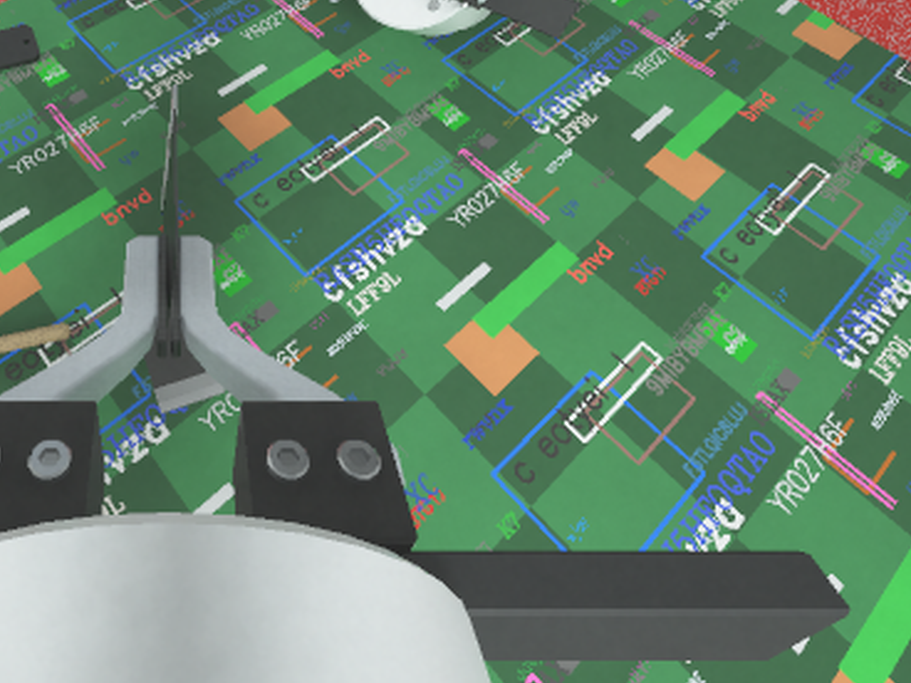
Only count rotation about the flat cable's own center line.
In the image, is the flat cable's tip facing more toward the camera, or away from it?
Away

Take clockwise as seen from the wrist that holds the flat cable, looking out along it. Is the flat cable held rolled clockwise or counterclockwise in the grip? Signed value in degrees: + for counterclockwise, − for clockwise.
-5
